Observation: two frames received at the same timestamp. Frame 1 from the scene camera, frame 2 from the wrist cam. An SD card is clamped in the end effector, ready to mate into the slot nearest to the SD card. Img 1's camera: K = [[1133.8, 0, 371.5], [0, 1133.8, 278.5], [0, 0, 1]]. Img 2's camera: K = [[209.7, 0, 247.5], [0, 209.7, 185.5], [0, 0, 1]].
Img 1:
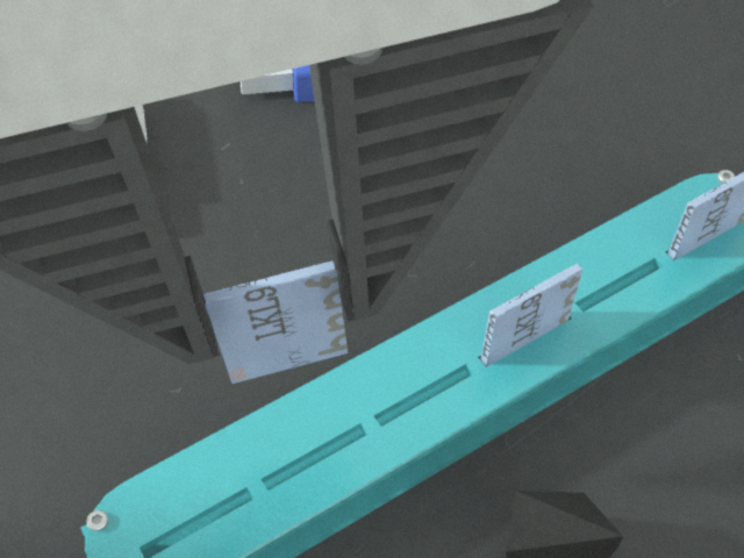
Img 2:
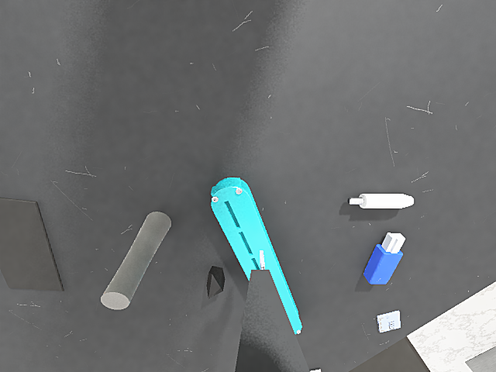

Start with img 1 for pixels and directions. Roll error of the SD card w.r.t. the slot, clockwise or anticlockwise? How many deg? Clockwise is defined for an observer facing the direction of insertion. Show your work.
Across its leading end, its midline runs from [231, 379] to [346, 349]
Matched to the slot, that would run from [237, 394] to [339, 334]
So it's rolled about 18° clockwise
Answer: Clockwise, 18 deg
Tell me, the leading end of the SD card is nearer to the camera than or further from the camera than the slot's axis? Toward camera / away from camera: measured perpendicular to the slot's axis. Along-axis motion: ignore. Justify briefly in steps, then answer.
Img 1: leading end at [289, 364], slot at [315, 456]
Img 2: leading end at [261, 264], slot at [246, 244]
Let g be the gap along the axis, d the offset away from img 1's camera, and s the offset to the right in img 1
s ≈ -4.3 mm
In img 1 it looks 18.6 mm out along the axis: 0.45 g + 0.89 d + 0.02 s = 18.6
In img 2 it looks 14.0 mm out along the axis: 0.67 g + 0.15 d + 0.73 s = 14.0
Solving: g = 23.5 mm, d = 9.1 mm
Answer: Further
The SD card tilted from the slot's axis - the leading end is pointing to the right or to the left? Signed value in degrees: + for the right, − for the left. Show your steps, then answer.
Leading end at [289, 364]
30 mm back along its center line: [271, 287]
If it were straight, that would be at [283, 277]
The difference has a component of 12.4 px to the left
At about 5.58 px/mm, that's 12.4 / 5.58 = 2.2 mm
Its rear end leans asin(2.2 / 30) = 4° that way, so its leading end points to the right
Answer: 4
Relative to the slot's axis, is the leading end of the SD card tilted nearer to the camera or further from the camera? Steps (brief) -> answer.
If it were straight, the SD card would be seen about 31° from end-on
It's seen about 28° from end-on
Its rear end leans 31 - 28 = 3° nearer to the camera, so its leading end points further from the camera
Answer: Further
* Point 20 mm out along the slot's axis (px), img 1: [313, 410]
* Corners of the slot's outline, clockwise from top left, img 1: [260, 479], [360, 422], [368, 434], [268, 490]
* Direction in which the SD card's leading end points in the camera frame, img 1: [0.05, 0.52, 0.85]
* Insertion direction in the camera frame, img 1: [-0.02, 0.58, 0.81]
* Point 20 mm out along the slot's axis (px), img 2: [247, 264]
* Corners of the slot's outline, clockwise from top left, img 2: [238, 232], [242, 231], [253, 254], [249, 255]
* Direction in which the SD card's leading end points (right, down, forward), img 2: [0.00, -0.37, 0.93]
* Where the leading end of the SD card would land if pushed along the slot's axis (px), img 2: [258, 240]
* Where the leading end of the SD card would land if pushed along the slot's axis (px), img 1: [293, 421]
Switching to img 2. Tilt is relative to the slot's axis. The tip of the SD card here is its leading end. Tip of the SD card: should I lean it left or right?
Left.
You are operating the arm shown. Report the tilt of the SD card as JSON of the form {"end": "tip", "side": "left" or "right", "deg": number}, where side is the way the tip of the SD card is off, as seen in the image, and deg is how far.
{"end": "tip", "side": "right", "deg": 3}
